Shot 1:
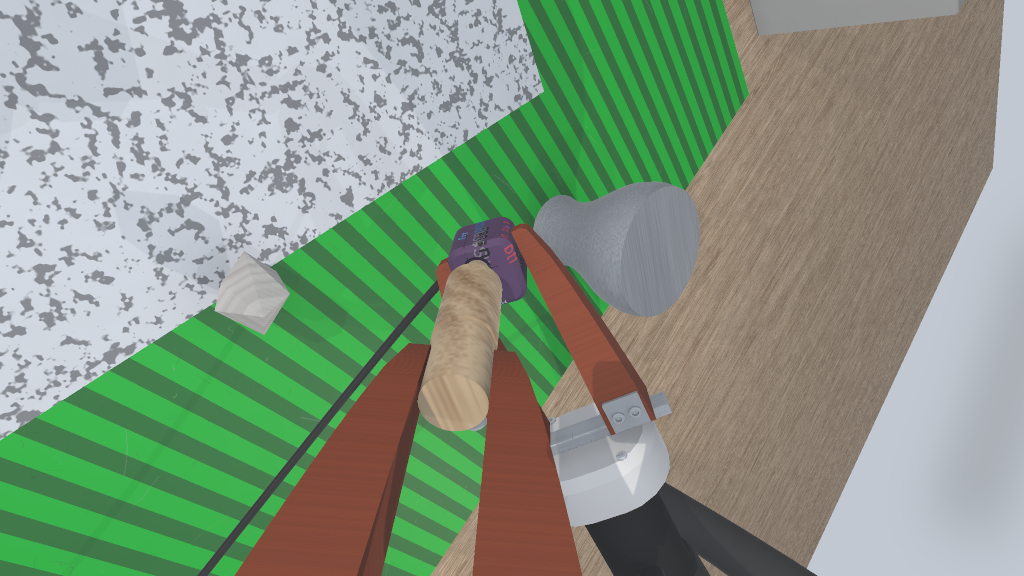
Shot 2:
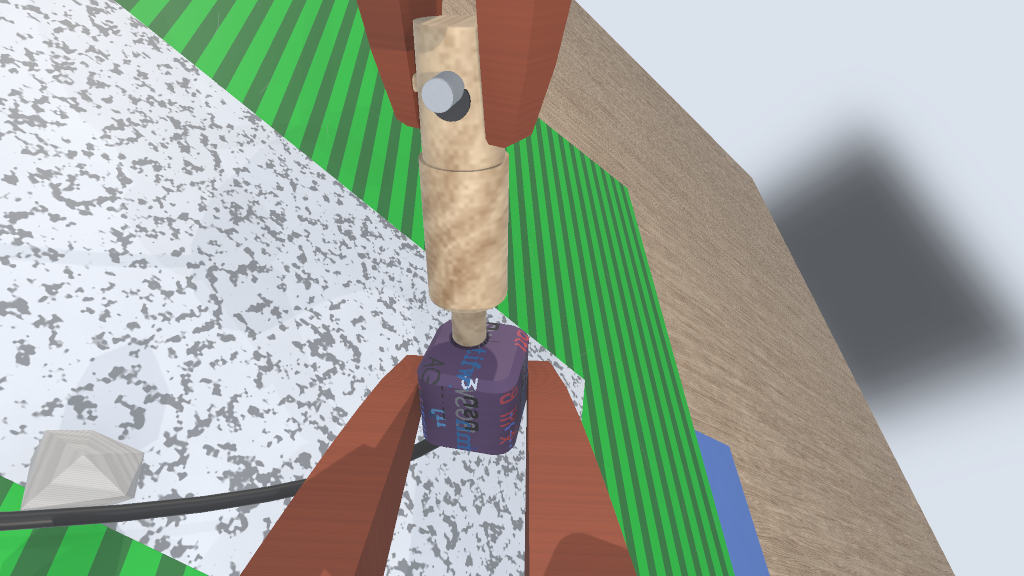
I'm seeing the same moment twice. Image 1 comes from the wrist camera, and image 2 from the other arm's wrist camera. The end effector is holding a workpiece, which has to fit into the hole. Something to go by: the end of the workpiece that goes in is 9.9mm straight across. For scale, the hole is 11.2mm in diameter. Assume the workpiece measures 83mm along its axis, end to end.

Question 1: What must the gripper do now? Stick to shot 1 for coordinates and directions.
It's lined up and straight, so guide it straight in.
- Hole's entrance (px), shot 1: (477, 270)
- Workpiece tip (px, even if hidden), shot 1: (477, 270)
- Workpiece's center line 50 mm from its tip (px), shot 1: (465, 337)
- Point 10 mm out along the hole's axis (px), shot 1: (475, 281)
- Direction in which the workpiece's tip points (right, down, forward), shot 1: [0.02, -0.47, 0.88]
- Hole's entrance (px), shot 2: (469, 336)
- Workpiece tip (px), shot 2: (469, 336)
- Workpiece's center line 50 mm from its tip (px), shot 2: (464, 171)
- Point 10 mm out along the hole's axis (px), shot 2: (468, 308)
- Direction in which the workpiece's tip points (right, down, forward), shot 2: [-0.02, 0.84, 0.54]
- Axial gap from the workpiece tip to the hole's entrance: 0.0002 m
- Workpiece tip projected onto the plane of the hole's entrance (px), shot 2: (469, 336)
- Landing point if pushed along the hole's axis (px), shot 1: (477, 270)
